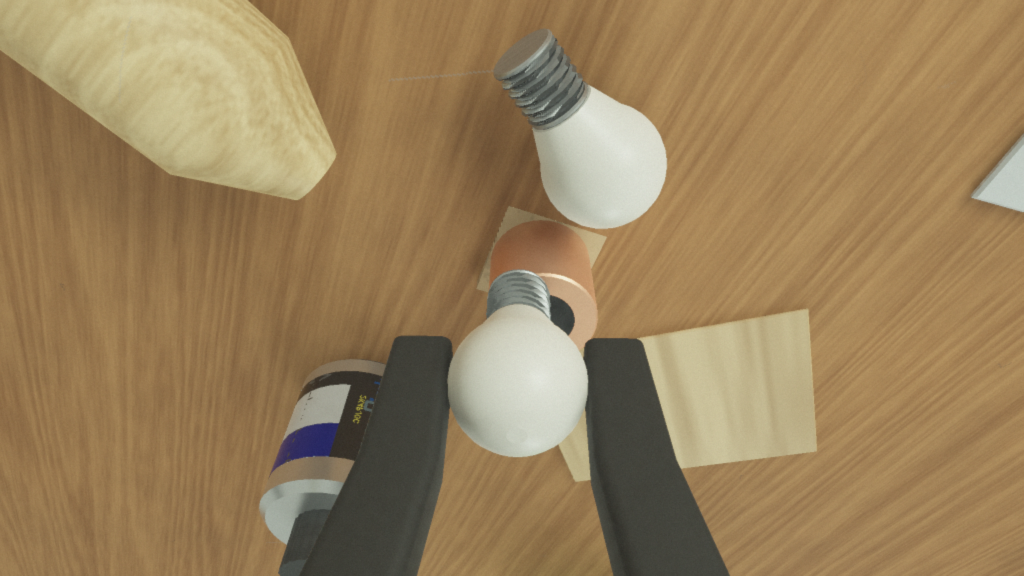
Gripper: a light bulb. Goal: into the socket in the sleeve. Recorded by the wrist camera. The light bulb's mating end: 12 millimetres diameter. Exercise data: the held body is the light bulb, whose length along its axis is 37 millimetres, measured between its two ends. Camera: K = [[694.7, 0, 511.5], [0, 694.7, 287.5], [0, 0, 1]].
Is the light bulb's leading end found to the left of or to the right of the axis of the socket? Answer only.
left
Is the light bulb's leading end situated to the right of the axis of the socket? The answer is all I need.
no
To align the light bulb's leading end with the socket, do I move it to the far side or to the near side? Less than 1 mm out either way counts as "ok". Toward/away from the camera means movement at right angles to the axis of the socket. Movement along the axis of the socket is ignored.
far side
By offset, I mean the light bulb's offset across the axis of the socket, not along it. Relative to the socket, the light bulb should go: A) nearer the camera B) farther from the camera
B
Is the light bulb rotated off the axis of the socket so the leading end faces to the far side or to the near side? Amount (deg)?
0°
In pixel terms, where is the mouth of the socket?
(542, 321)
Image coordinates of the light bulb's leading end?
(518, 293)
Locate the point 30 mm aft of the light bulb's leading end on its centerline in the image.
(517, 402)
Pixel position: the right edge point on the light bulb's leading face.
(548, 293)
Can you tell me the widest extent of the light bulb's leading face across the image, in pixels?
60 px
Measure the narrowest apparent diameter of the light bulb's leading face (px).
49 px
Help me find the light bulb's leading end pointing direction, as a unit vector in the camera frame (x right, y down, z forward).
[0.01, -0.56, 0.83]
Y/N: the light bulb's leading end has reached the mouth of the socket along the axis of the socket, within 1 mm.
yes
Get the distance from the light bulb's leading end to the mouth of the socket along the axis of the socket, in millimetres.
0.1 mm
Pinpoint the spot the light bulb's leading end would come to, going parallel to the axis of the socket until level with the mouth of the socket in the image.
(518, 293)
